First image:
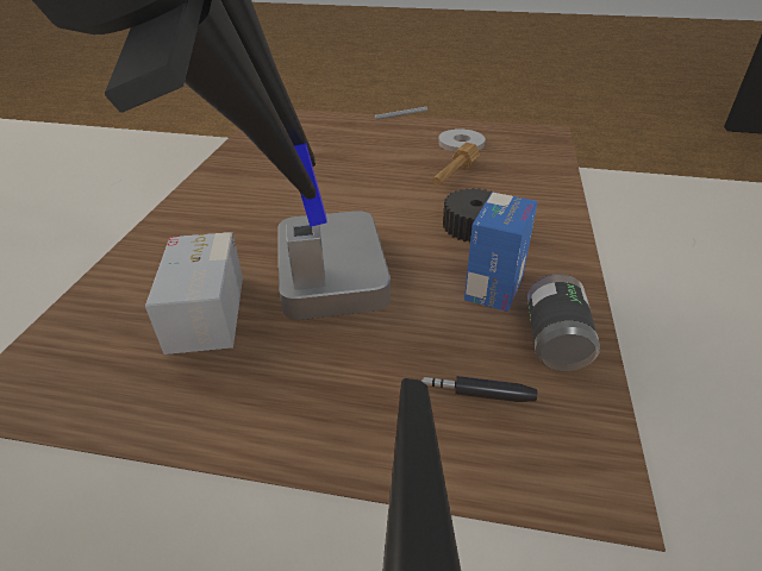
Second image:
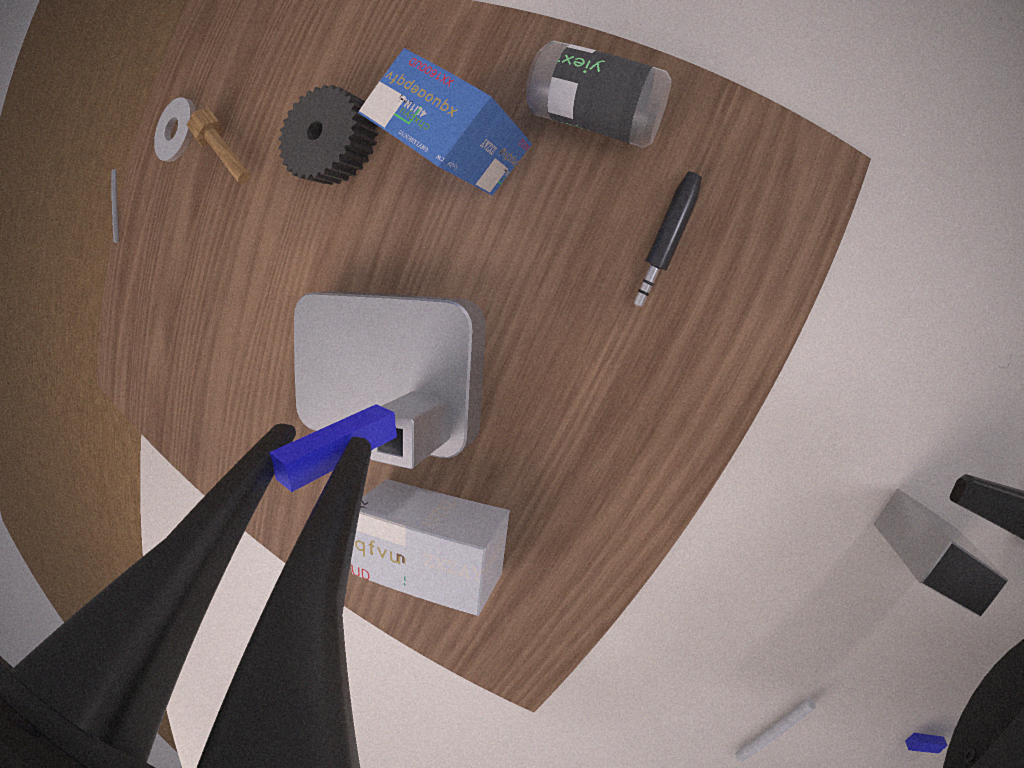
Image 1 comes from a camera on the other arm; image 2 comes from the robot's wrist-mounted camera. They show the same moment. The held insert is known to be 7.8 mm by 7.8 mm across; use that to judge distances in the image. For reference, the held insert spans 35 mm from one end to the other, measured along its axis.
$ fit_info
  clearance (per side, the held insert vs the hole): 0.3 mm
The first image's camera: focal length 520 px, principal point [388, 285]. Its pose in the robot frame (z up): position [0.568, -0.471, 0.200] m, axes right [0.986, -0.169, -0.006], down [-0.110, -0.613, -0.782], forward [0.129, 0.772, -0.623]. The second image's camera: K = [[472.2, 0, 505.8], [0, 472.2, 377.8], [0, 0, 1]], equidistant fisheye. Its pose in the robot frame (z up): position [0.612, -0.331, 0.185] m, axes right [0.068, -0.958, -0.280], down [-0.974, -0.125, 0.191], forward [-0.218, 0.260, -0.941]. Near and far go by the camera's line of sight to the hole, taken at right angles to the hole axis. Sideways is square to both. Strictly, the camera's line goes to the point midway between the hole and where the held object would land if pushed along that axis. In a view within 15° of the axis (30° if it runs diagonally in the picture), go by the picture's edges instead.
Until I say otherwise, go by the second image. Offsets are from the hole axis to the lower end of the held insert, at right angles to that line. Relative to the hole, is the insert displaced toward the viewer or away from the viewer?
Toward the viewer

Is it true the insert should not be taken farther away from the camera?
No

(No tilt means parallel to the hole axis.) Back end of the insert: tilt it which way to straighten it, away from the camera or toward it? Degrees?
Toward the camera, 20.9°

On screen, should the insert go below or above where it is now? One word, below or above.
below

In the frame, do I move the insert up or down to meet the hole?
down
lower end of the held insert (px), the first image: [318, 223]
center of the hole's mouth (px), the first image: [303, 230]
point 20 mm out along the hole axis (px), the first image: [298, 191]
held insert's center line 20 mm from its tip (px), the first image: [306, 179]
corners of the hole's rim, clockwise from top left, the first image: [293, 226], [311, 224], [313, 234], [294, 236]
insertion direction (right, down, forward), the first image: [0.01, 0.78, 0.62]
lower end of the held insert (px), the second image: [386, 420]
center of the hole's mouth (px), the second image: [389, 440]
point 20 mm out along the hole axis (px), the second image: [351, 464]
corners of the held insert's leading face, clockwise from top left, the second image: [376, 404], [394, 412], [396, 437], [378, 428]
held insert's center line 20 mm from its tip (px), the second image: [328, 448]
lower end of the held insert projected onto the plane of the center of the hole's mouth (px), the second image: [392, 416]
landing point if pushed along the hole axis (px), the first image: [319, 230]
